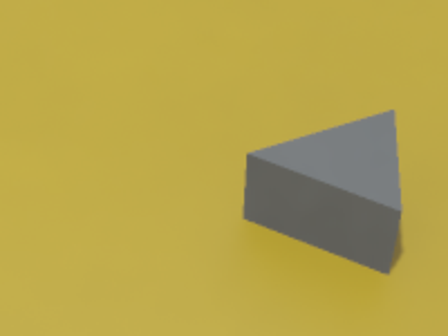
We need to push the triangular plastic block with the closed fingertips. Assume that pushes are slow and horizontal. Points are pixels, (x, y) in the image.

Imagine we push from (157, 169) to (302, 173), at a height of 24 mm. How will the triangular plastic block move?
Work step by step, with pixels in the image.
In the image, it goes mostly right.
The center of mass is at (342, 190). Projected to the push's height, it's at (344, 175).
The push's line passes through the center of mass.
Pushing right, through the center of mass, slides it with almost no turn.
Answer: It slides along with almost no turn.
